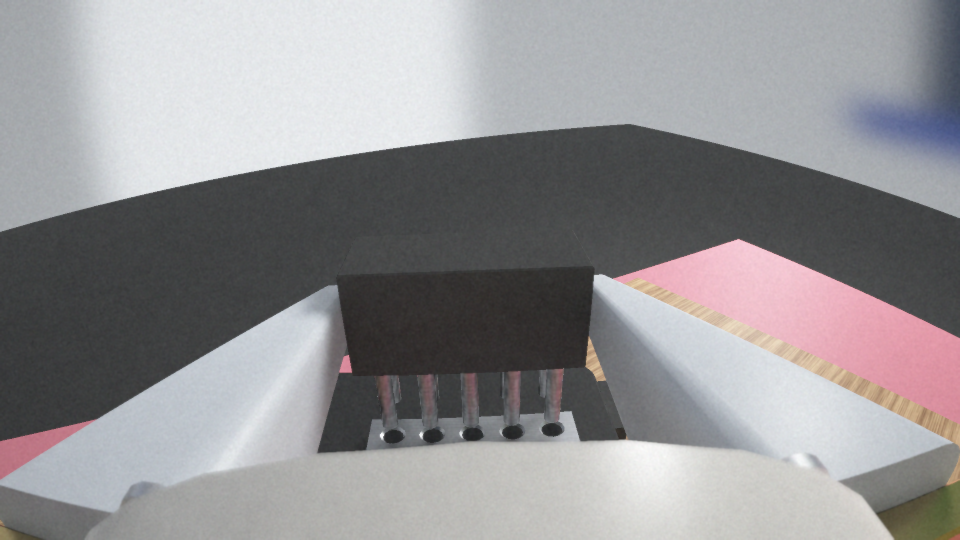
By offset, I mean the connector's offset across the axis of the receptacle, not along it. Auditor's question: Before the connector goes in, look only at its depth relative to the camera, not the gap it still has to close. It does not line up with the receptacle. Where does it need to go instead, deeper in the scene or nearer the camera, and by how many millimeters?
Nearer the camera, 8.0 mm
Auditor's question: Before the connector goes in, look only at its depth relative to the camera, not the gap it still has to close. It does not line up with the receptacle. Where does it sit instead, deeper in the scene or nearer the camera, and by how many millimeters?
Deeper in the scene, 8.0 mm
